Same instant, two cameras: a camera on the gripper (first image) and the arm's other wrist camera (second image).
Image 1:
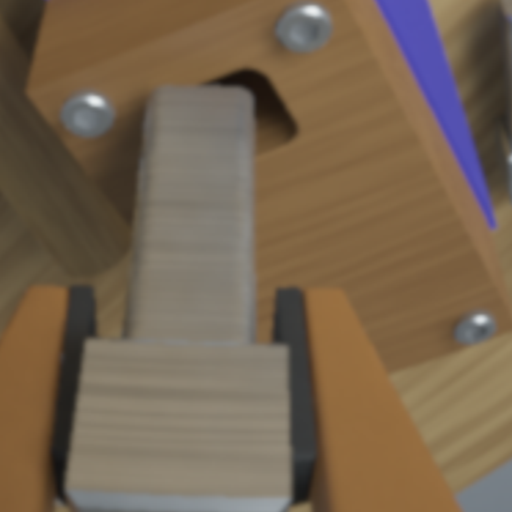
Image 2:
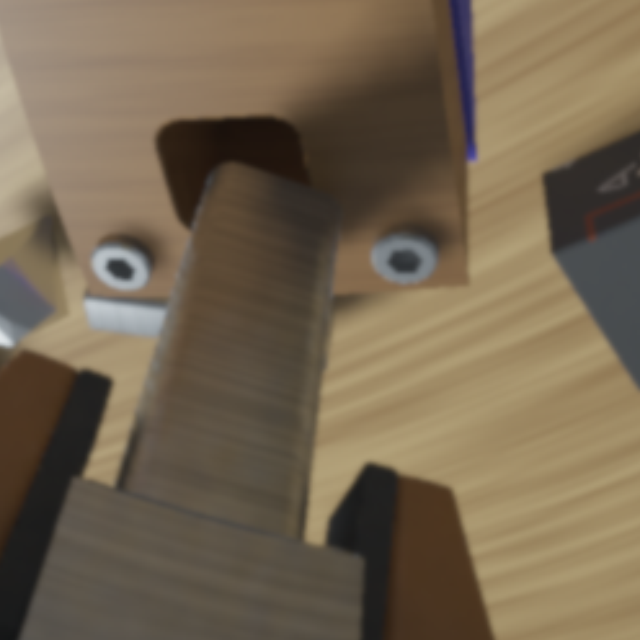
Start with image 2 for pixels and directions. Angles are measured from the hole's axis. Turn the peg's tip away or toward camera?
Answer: toward
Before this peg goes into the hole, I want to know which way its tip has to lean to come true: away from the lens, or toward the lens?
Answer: Toward the lens
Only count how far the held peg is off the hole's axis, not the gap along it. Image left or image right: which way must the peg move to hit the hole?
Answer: Image left
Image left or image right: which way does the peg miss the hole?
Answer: Image right
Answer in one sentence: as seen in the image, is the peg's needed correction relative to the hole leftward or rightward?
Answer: Its needed correction is leftward.
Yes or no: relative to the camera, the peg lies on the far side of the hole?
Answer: Yes
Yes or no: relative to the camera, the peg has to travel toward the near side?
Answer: Yes
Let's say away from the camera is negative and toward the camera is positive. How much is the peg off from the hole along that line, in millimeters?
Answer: -2 mm
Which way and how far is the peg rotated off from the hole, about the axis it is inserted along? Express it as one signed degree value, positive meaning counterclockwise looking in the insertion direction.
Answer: -28°
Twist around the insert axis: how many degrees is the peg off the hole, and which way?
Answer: 28°, clockwise
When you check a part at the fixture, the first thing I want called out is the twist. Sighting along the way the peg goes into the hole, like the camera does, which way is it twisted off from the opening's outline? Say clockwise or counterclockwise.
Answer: clockwise
